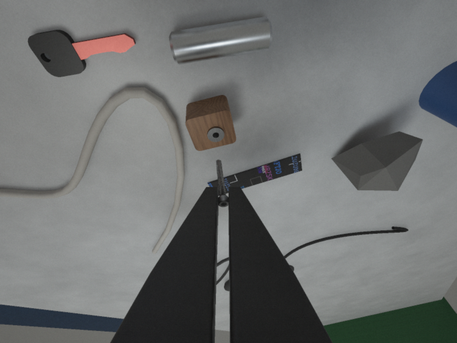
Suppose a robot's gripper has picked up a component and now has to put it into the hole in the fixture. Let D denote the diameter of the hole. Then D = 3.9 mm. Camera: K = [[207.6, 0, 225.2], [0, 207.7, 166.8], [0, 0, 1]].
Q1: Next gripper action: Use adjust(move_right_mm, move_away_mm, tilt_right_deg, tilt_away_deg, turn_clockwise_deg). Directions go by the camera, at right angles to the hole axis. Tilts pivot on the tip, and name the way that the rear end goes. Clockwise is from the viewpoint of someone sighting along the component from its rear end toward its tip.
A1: adjust(0.5, 0.4, 0, 0, 0)
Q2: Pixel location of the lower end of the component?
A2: [218, 161]
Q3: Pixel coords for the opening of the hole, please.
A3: [215, 135]
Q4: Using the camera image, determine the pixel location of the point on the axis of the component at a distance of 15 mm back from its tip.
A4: [221, 183]
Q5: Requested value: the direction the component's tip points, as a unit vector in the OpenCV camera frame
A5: [-0.11, -0.69, 0.71]
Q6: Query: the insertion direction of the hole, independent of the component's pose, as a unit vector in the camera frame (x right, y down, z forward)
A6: [-0.11, -0.69, 0.71]
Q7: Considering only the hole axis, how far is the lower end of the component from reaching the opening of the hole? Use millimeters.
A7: 23.0 mm
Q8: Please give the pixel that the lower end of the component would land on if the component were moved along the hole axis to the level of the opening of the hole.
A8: [215, 134]
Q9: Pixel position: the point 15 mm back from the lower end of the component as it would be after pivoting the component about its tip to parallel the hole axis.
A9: [221, 183]
